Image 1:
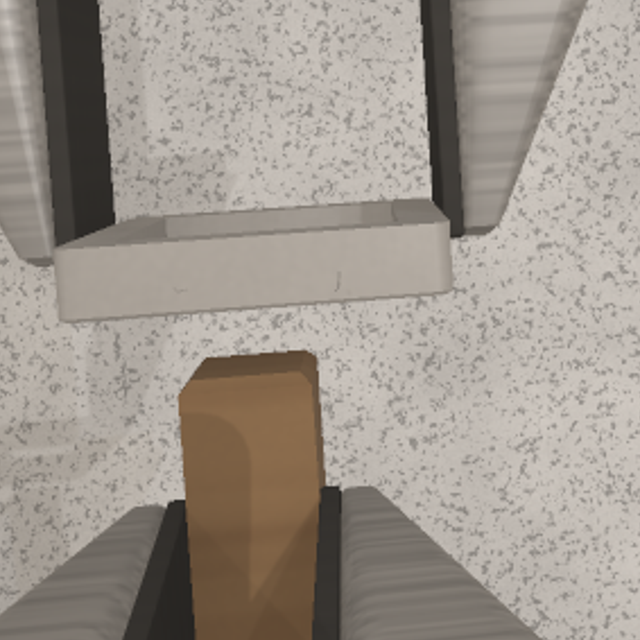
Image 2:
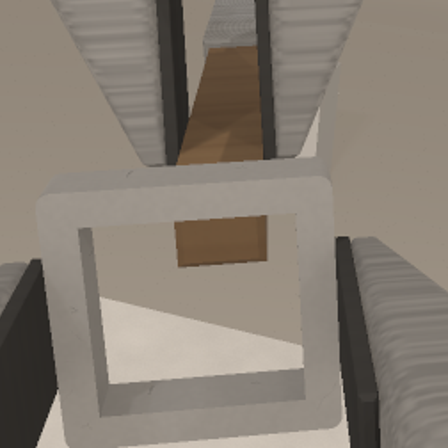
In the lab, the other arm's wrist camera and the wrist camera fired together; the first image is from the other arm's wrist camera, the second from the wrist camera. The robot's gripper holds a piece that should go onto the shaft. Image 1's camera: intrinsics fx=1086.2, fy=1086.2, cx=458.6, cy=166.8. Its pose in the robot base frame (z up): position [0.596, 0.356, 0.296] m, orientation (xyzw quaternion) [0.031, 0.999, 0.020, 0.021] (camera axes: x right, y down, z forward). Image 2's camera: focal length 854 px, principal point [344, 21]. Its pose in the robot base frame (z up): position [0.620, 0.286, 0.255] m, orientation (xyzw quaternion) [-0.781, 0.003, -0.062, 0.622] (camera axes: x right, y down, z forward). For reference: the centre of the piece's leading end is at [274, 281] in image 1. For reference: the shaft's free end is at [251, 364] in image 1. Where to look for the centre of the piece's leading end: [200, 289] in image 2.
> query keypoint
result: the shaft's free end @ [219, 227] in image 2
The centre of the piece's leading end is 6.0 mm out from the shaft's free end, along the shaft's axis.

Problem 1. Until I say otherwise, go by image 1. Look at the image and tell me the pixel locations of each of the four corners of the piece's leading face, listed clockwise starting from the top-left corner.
[53, 325], [137, 272], [431, 250], [455, 294]
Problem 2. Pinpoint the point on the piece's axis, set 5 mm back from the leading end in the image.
[269, 222]
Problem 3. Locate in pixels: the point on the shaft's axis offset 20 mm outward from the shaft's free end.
[233, 115]
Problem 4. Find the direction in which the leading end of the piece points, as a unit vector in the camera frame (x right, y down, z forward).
[0.06, 1.00, 0.04]
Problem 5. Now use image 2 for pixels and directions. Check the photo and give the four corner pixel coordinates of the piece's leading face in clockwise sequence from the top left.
[47, 173], [328, 154], [338, 394], [77, 417]
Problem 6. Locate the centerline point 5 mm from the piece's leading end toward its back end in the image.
[196, 315]
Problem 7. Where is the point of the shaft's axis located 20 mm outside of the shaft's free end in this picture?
[205, 331]
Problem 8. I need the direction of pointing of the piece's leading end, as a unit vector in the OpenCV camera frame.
[-0.08, -0.22, 0.97]
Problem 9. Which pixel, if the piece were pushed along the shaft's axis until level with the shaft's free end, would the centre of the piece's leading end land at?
[204, 261]
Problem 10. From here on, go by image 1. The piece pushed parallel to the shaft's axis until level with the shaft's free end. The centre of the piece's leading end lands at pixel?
[278, 352]
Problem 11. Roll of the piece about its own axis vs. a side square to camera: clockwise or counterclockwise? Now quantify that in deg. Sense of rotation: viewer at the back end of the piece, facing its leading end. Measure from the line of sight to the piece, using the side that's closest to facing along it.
5° clockwise
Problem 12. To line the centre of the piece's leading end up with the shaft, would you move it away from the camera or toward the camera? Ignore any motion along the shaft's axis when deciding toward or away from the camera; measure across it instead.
toward
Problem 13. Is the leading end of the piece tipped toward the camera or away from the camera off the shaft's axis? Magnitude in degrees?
0°
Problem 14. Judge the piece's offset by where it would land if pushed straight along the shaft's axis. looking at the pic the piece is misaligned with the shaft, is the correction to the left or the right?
to the left
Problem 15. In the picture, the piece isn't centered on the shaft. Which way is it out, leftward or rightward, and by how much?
Rightward, 2 mm
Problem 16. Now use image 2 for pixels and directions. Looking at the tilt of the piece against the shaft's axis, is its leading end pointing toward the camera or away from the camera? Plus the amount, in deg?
0°
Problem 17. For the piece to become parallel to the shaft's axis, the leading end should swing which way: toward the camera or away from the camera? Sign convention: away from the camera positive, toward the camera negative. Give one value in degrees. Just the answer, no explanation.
0
